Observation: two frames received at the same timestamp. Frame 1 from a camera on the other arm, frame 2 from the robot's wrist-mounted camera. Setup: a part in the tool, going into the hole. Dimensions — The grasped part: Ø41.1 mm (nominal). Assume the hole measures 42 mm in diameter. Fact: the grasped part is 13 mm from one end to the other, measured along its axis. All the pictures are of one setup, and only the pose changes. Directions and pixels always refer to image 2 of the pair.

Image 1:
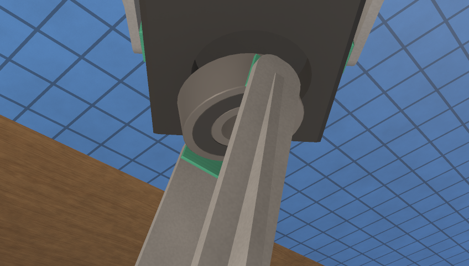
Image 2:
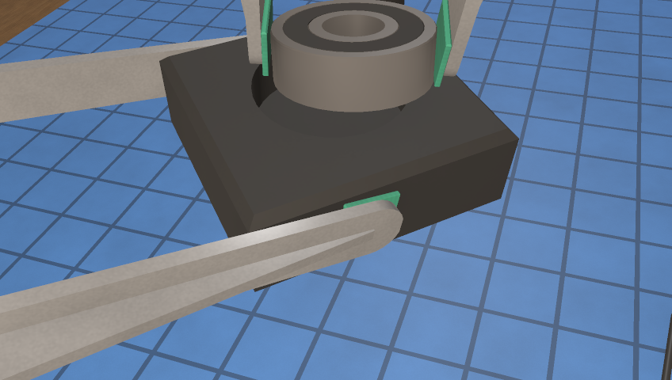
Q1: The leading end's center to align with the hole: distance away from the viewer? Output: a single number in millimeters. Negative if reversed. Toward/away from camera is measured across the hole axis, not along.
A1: 2.5
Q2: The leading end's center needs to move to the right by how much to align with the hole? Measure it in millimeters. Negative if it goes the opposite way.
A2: -5.8
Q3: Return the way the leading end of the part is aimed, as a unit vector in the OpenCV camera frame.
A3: [0.01, 0.83, 0.55]

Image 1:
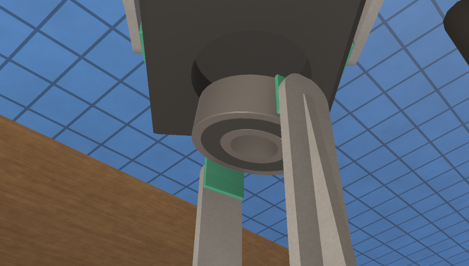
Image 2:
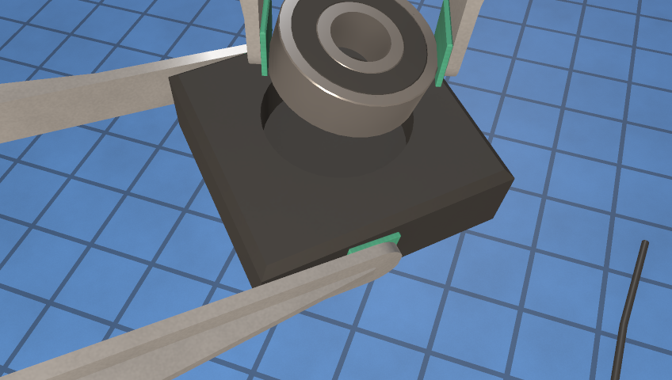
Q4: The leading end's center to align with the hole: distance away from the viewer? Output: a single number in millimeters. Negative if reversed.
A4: -3.8
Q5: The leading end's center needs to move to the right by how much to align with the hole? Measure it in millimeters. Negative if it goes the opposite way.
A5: -0.8
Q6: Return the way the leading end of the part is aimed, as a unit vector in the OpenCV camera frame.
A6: [-0.28, 0.47, 0.84]

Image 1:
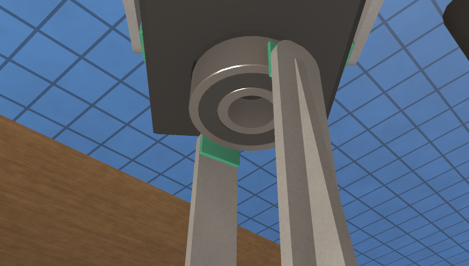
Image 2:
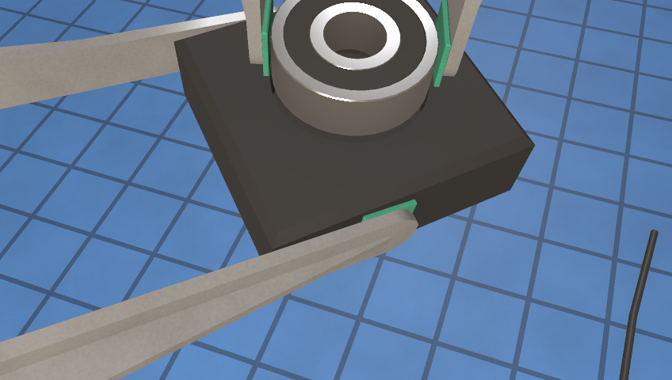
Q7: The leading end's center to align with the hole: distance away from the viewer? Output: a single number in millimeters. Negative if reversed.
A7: 0.0
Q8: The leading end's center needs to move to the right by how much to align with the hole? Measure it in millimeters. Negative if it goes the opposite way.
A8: 0.0
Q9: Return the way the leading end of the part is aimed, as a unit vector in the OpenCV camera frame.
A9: [-0.06, 0.52, 0.85]
